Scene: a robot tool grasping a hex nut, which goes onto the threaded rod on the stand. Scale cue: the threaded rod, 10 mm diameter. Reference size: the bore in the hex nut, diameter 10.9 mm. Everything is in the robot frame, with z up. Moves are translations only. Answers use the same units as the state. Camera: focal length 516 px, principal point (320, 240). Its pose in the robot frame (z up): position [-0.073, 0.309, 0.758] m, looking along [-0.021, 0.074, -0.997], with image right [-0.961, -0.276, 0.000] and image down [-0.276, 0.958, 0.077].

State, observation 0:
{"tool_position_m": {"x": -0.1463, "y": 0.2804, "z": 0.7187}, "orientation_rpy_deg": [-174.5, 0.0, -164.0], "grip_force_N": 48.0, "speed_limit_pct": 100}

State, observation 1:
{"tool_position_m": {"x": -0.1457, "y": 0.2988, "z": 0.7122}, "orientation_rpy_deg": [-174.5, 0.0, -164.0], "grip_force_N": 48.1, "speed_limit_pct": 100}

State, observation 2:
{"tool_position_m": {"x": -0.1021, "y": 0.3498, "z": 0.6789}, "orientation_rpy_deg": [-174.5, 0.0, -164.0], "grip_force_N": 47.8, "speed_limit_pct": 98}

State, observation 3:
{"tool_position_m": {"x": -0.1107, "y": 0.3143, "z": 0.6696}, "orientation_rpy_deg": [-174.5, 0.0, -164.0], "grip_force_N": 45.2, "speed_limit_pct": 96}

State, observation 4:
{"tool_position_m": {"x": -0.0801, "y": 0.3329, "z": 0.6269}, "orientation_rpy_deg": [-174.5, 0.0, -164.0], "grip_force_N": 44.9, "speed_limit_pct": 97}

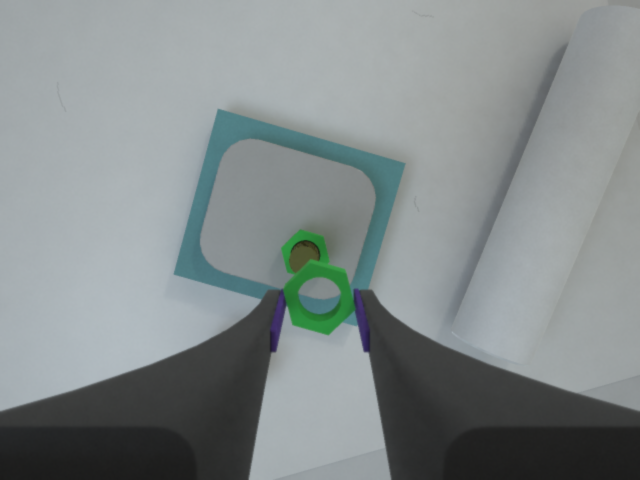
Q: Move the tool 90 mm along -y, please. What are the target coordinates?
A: {"x": -0.0801, "y": 0.2429, "z": 0.6269}
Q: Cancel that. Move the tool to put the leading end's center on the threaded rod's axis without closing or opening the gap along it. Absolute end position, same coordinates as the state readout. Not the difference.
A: {"x": -0.0739, "y": 0.3302, "z": 0.6269}
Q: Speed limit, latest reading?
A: 97%
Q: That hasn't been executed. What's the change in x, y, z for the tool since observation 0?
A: {"x": 0.0662, "y": 0.0525, "z": -0.0918}
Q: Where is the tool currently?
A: {"x": -0.0801, "y": 0.3329, "z": 0.6269}
